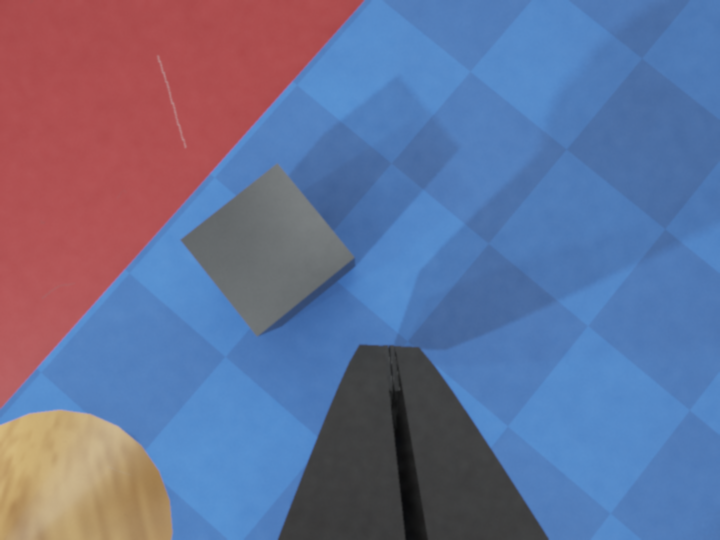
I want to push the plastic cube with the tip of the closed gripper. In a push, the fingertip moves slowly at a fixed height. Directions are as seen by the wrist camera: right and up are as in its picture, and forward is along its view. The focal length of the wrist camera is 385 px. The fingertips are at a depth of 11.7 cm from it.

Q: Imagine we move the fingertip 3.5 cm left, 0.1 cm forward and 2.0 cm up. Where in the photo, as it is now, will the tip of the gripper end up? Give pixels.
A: [271, 303]

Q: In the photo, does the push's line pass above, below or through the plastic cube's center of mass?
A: Below it

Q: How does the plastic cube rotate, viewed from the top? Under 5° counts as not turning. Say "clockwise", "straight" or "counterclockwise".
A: clockwise

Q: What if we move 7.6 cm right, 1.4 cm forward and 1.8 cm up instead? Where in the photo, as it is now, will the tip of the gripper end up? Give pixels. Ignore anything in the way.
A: [607, 304]

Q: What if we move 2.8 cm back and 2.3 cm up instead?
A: [395, 299]
